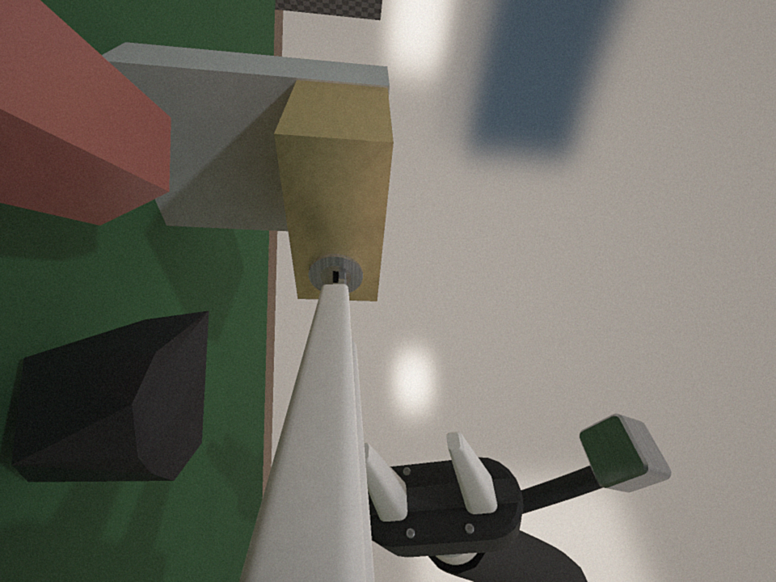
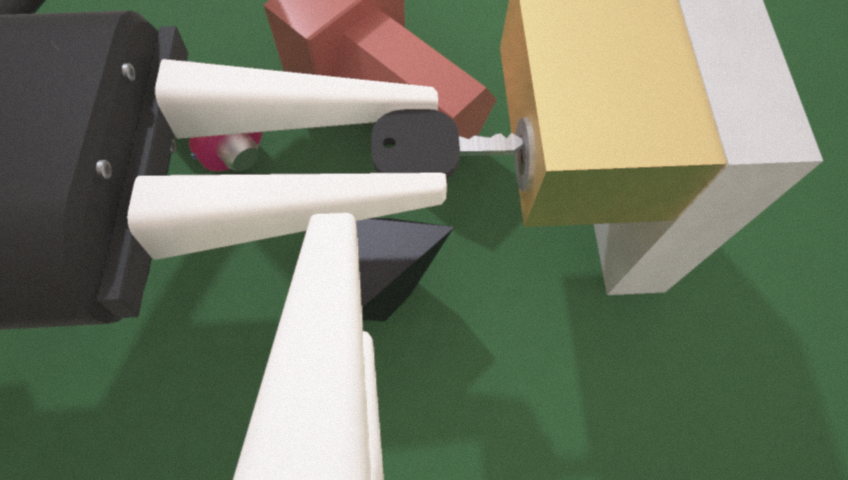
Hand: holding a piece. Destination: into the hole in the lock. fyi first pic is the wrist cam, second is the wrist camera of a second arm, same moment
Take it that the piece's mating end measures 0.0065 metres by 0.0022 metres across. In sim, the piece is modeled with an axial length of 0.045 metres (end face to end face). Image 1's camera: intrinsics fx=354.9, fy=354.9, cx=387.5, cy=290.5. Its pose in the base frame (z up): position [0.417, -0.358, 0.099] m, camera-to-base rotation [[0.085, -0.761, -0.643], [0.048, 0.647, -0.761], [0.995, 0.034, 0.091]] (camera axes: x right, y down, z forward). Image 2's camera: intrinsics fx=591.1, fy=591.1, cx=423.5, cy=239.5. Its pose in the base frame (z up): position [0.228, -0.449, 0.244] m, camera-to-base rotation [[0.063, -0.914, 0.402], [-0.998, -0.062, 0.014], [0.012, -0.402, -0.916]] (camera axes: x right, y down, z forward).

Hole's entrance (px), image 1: (335, 276)
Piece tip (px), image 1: (343, 273)
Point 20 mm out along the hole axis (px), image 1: (332, 314)
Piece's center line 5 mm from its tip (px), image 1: (342, 282)
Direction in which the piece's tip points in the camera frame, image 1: [-0.04, -0.72, 0.70]
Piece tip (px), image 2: (521, 143)
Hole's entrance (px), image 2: (521, 154)
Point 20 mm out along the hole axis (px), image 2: (455, 157)
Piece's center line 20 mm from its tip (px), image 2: (455, 144)
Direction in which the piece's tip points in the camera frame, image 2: [1.00, -0.02, 0.03]
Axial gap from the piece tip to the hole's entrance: 0.2 mm
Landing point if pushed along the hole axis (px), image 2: (522, 143)
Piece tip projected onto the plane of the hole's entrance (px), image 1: (343, 273)
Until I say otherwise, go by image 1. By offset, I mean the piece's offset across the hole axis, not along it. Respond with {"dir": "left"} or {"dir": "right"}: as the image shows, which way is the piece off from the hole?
{"dir": "right"}
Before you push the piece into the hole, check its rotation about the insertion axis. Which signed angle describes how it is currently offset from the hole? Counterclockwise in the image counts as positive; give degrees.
+6°
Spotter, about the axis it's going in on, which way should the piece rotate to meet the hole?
Clockwise
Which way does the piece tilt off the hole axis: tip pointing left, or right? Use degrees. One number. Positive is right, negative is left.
0
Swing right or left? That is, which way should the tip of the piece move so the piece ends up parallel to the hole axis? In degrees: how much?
0°
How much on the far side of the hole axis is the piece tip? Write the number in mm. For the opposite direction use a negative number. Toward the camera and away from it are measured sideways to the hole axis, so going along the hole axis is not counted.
-2.3
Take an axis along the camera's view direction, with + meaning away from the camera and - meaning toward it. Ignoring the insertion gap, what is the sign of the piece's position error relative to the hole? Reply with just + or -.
-
